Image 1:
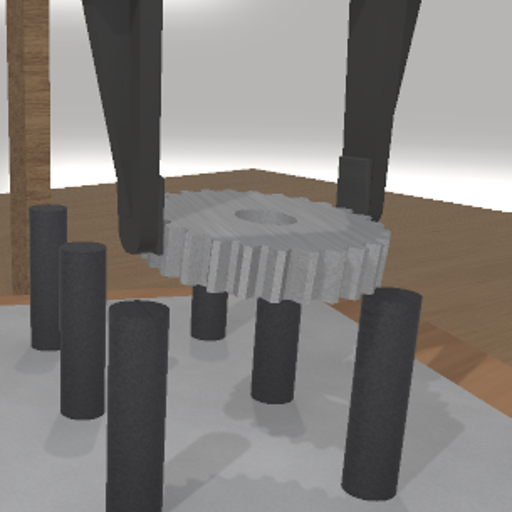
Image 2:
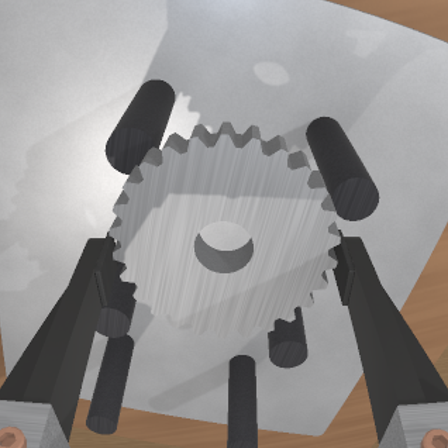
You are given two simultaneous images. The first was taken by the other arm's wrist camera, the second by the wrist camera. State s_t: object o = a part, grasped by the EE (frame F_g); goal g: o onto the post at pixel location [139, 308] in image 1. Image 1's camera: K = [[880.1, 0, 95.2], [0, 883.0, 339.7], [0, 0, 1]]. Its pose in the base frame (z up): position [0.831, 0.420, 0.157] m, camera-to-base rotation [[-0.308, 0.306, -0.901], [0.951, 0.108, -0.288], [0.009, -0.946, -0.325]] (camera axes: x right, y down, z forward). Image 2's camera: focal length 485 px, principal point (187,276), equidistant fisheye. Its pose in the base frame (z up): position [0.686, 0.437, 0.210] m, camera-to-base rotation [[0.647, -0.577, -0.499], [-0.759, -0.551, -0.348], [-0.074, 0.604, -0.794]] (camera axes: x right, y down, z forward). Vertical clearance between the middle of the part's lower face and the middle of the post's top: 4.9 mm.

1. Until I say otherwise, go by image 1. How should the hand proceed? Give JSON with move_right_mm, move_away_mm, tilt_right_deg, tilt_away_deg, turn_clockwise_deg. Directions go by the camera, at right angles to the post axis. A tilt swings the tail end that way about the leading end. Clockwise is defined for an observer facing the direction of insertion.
{"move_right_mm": -24.4, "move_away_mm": -21.9, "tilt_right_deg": -4, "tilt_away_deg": 3, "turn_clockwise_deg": 0}
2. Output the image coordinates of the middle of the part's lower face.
(258,263)
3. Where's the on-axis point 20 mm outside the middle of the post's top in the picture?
(141,209)
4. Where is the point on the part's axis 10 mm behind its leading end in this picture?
(265,218)
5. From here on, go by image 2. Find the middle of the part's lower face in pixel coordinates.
(225,227)
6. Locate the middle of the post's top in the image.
(355,199)
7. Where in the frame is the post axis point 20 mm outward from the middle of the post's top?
(375,244)
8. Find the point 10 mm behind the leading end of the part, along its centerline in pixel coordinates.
(223,247)
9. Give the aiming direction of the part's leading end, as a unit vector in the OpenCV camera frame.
[0.11, -0.54, 0.83]
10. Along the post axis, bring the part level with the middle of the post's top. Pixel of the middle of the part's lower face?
(225,216)
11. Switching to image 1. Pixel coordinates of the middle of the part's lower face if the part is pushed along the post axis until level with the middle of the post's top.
(257,285)
